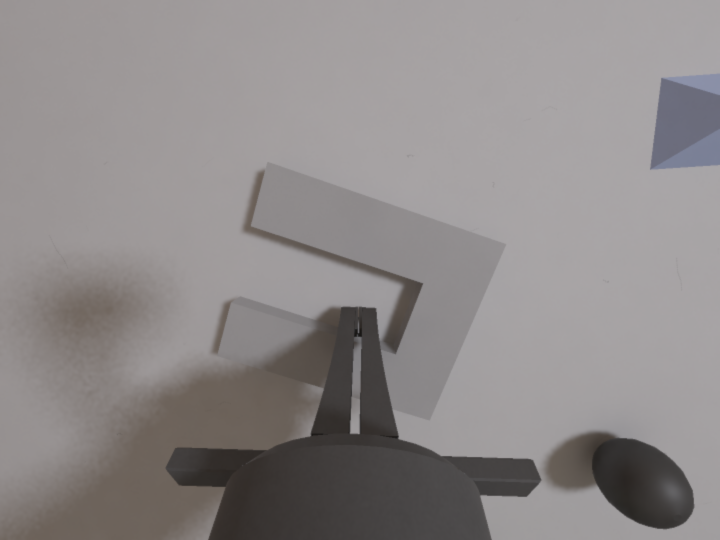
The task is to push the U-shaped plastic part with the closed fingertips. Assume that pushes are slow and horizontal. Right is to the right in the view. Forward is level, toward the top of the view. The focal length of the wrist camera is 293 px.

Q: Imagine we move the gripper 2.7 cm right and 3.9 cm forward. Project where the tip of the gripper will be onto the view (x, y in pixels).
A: (416, 229)

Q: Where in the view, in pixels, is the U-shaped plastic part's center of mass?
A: (367, 302)

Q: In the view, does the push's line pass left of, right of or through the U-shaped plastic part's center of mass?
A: Through it

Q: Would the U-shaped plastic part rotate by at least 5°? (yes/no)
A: no

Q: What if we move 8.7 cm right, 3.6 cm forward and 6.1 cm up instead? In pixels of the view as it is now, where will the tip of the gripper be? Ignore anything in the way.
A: (697, 256)

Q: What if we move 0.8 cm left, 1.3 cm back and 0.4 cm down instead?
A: (343, 333)

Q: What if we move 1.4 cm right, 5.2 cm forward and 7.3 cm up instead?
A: (422, 189)

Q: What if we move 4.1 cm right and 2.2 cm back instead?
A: (440, 351)
